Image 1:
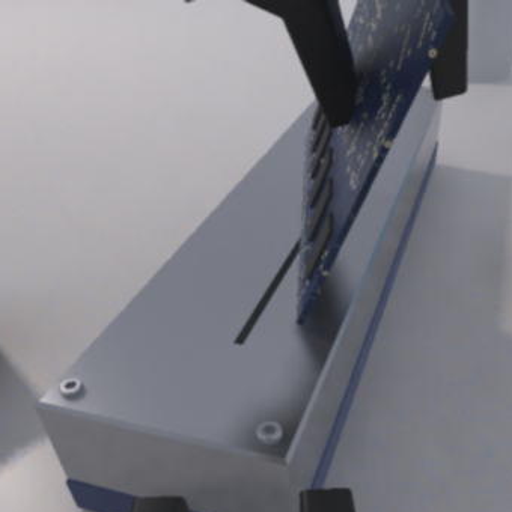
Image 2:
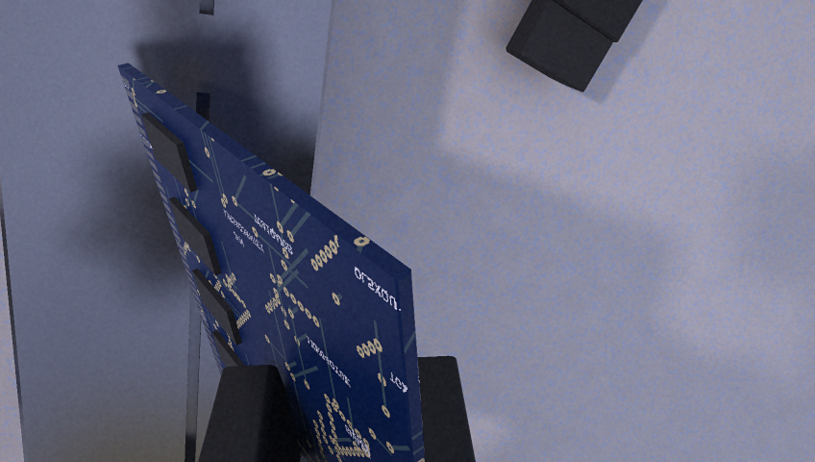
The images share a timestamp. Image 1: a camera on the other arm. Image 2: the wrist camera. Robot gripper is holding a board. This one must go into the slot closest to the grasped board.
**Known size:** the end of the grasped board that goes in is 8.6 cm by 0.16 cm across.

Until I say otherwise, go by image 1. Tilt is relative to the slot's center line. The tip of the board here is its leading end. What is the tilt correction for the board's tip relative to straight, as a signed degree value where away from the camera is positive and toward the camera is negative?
-8°

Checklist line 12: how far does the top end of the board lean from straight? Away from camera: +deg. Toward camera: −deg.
-8°

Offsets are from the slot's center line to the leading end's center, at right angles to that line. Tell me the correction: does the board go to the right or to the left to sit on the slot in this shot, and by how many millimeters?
To the left, 2 millimeters

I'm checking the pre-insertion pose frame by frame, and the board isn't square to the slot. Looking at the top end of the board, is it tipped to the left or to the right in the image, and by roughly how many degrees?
To the right, about 20°

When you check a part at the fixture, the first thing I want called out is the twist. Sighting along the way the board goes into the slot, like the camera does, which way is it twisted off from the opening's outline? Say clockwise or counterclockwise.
counterclockwise

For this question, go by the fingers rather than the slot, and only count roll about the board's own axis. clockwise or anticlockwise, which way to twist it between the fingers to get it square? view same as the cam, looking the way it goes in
clockwise

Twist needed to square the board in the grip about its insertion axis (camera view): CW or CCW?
CW

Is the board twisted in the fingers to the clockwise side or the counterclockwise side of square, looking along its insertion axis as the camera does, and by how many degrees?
the counterclockwise side, 2 degrees

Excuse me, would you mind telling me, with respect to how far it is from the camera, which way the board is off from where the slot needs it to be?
Too far from the camera
